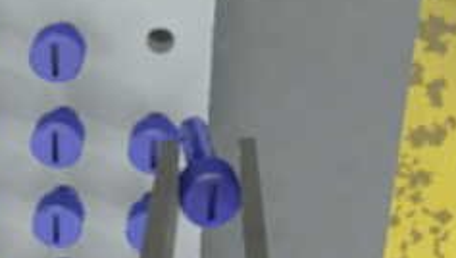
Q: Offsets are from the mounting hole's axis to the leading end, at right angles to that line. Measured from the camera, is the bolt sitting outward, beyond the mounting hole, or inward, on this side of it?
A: Outward
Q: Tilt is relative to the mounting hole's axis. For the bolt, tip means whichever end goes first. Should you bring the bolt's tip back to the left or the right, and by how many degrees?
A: The right, 10°
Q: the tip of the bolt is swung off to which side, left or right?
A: left
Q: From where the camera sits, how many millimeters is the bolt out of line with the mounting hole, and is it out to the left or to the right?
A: 8.4 mm, to the right
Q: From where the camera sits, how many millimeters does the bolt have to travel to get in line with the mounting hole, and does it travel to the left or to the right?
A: 8.4 mm, to the left
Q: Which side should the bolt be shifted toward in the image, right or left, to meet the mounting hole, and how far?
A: Left, 8.4 mm
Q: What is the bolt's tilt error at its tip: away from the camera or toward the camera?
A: The tip is off by 2° away from the camera.
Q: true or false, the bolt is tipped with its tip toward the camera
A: false
